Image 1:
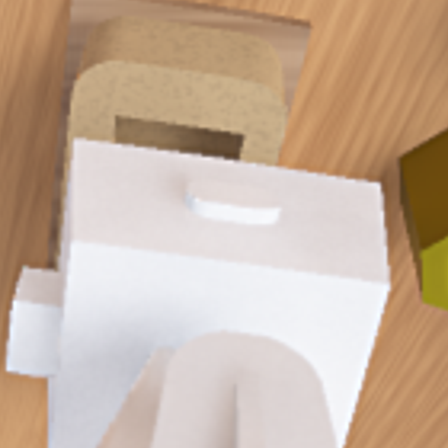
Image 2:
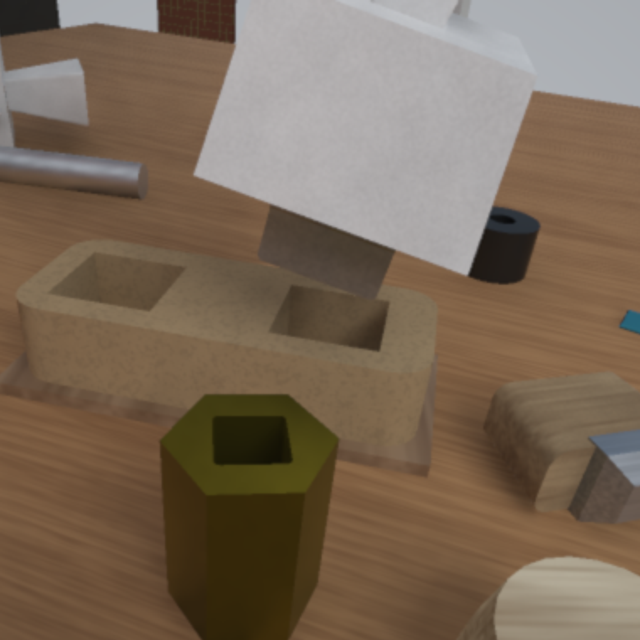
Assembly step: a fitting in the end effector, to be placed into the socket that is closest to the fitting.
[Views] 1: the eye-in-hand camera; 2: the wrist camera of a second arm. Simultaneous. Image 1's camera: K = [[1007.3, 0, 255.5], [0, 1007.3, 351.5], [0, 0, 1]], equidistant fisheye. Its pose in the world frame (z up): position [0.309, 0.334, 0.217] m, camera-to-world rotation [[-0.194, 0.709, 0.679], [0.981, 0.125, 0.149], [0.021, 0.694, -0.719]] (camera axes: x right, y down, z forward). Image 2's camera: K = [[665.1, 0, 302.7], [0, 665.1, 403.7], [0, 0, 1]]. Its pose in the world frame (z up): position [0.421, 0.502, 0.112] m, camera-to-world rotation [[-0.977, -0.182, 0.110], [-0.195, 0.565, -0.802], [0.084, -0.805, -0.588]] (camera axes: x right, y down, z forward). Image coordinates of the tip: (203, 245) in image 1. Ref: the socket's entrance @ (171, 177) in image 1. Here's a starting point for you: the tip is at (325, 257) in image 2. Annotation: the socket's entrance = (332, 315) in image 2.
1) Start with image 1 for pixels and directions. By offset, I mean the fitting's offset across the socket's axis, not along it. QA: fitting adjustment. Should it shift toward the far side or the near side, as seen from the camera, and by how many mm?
Near side, 3.5 mm

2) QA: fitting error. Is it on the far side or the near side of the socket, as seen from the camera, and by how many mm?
Far side, 3.5 mm

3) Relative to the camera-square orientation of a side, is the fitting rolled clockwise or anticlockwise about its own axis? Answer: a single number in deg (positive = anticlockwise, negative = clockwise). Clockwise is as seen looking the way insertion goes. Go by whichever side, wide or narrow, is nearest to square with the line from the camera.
-11.0

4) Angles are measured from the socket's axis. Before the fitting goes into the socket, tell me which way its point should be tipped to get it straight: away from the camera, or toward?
Toward

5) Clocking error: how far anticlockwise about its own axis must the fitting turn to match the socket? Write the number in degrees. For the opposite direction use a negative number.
0.0

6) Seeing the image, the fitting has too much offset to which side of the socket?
The right

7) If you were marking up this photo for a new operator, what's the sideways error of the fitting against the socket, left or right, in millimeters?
Right, 7.9 mm
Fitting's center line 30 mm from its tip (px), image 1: (205, 316)
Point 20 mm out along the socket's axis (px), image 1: (167, 230)
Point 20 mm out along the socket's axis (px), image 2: (341, 245)
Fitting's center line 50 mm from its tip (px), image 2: (401, 33)
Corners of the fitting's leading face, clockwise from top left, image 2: (285, 219), (383, 254), (371, 300), (259, 259)
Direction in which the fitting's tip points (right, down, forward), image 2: [-0.28, 0.75, 0.60]
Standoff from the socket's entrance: 19.9 mm
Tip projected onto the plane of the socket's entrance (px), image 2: (317, 328)
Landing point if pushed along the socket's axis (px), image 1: (205, 192)

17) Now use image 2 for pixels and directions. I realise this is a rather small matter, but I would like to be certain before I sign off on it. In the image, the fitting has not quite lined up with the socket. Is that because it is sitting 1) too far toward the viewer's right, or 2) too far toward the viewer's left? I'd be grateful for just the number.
2

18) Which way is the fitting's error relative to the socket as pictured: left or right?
Left
